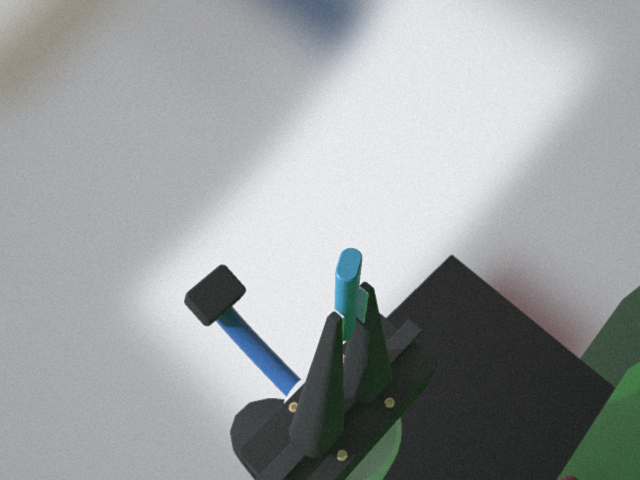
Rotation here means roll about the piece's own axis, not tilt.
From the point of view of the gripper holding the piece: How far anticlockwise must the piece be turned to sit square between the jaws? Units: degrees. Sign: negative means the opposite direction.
+28.3

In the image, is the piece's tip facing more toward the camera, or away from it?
Toward
